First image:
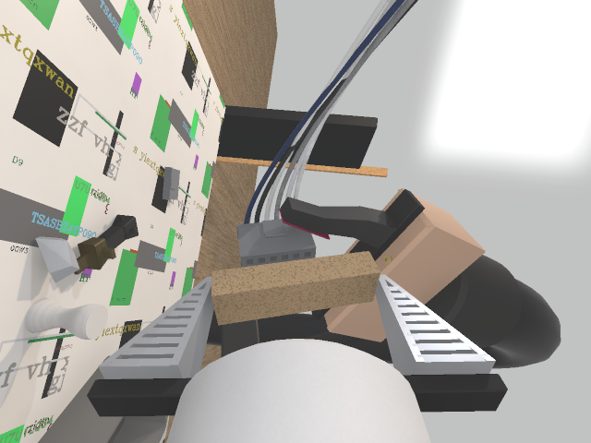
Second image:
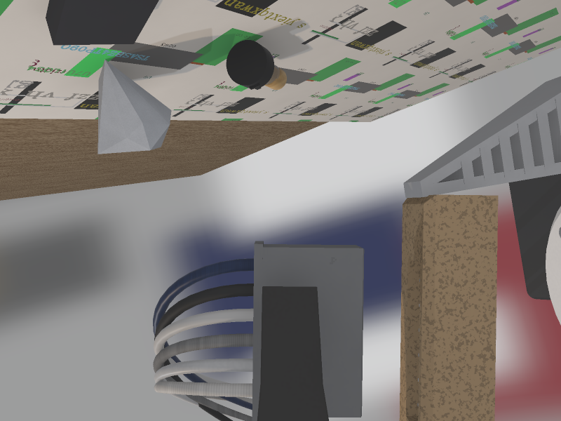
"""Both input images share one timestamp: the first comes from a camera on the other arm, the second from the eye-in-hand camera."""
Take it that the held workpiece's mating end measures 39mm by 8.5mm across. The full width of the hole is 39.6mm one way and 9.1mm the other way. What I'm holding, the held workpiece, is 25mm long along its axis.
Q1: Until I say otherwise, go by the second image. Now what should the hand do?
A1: Shift the held workpiece 3.3 mm toward the bottom of the picture and 1.1 mm to the far side. Then push it straight in.
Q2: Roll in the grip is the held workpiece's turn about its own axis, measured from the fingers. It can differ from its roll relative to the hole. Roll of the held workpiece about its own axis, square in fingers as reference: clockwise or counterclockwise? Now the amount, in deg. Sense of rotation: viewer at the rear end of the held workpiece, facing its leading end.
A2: 31° clockwise
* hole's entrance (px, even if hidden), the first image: (290, 275)
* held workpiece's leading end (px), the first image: (279, 258)
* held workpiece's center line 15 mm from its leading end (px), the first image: (275, 238)
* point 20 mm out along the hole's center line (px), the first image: (283, 247)
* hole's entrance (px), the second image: (412, 342)
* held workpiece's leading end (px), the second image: (359, 328)
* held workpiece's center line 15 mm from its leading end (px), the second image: (297, 327)
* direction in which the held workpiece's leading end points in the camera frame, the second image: [1.00, 0.01, 0.02]
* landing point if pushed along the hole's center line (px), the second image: (413, 328)
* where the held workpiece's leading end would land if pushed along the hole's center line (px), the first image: (283, 276)
